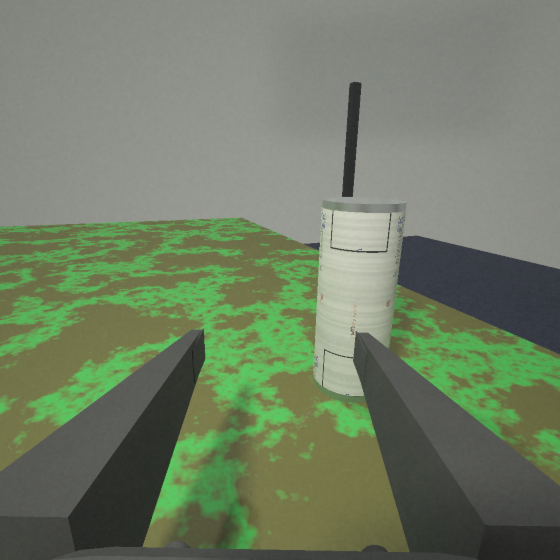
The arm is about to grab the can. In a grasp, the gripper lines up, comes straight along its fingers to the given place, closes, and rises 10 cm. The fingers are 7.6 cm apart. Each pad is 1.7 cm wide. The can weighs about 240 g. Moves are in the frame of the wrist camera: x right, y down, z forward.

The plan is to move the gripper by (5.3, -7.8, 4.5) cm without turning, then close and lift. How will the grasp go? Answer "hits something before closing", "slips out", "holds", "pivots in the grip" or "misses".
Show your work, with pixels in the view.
Open fingertips: (302, 209) and (421, 211)
Their height above the table: 12.8 cm
Way in: clear.
The fingers overlap it by 2.2 cm from their tips.
Width at the pads: 5.1 cm
Once gripped, the pads press on it about 15° from head-on.
Weight: about 240 g
Center of mass: (355, 297)
The pads can hold that.
Answer: holds

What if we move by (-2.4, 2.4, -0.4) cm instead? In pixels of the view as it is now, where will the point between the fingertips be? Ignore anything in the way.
(231, 394)

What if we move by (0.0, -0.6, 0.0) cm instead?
(279, 332)

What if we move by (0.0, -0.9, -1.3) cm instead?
(279, 330)

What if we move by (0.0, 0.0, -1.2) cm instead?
(279, 349)

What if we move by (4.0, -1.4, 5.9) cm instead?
(338, 308)

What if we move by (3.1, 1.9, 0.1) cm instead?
(339, 381)

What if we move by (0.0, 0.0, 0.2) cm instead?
(279, 344)

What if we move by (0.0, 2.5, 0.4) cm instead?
(279, 391)
